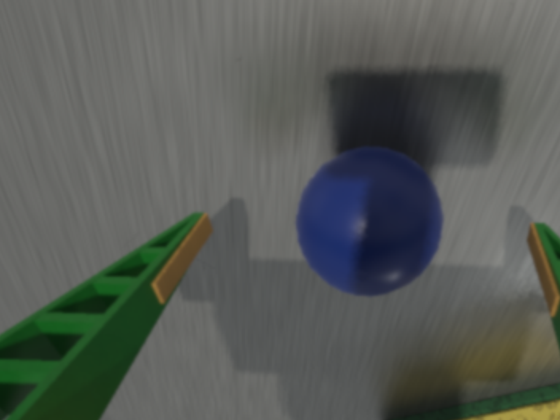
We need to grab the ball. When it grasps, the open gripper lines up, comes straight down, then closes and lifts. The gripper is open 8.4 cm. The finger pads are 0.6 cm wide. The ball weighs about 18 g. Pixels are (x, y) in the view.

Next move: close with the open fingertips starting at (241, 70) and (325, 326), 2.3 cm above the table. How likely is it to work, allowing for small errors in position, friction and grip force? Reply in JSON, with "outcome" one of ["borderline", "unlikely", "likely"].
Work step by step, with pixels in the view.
Way in: clear.
The fingers overlap it by 0.5 cm from their tips.
They only catch its edge, so the first finger pushes it aside.
Answer: {"outcome": "unlikely"}
